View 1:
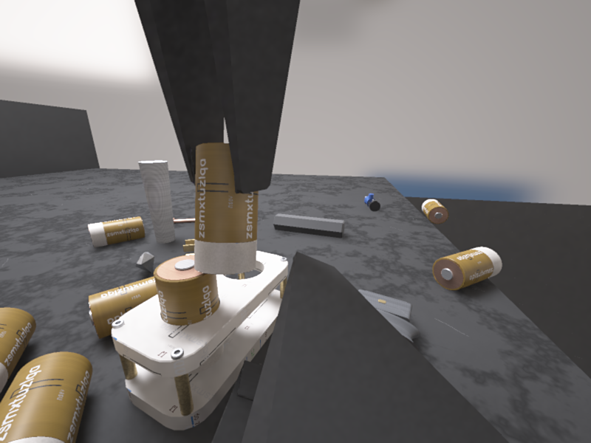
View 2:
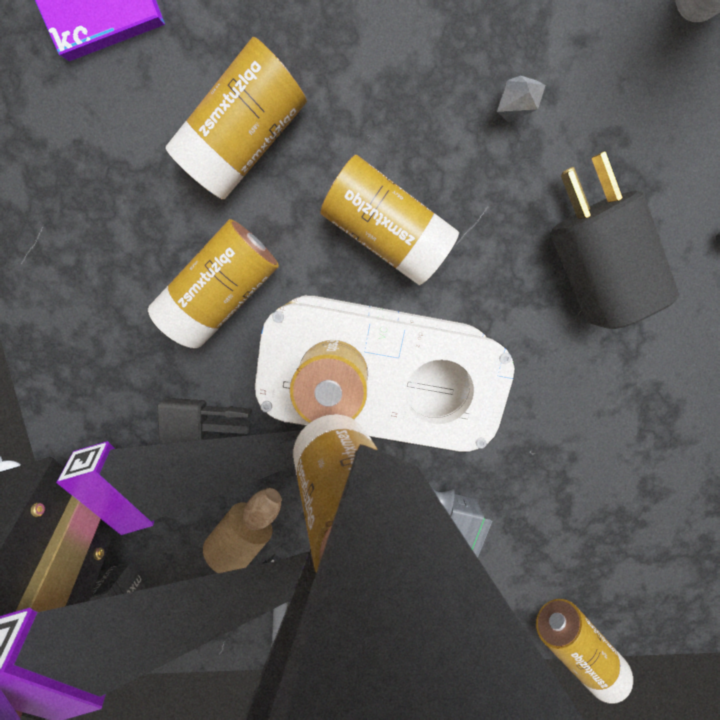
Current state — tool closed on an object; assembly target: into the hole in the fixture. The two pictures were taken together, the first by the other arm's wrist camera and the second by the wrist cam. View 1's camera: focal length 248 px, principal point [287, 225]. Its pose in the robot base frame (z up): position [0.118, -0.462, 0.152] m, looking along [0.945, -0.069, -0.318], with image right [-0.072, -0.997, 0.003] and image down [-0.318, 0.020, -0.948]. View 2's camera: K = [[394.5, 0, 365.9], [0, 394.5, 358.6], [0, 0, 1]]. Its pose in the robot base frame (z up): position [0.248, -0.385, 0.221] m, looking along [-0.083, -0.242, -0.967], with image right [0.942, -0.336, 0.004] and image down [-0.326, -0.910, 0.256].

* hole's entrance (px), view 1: [243, 268]
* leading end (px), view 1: [226, 267]
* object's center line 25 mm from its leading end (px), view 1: [227, 209]
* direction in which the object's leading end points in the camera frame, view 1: [-0.04, 1.00, 0.07]
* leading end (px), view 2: [332, 450]
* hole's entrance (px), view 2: [439, 392]
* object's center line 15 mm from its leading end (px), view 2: [340, 471]
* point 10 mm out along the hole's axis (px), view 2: [444, 401]
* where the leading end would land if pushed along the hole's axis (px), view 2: [336, 422]
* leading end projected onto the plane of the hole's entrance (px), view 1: [229, 312]

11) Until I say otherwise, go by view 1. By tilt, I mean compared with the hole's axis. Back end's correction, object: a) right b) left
b

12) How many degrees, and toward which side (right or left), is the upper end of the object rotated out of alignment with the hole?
5° to the right

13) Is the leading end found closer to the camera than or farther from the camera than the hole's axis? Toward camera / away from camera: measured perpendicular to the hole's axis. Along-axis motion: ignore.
closer

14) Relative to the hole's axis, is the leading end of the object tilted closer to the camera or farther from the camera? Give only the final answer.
closer

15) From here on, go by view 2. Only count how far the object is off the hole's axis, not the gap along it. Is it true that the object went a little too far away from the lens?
Yes

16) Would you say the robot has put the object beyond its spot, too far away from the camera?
Yes
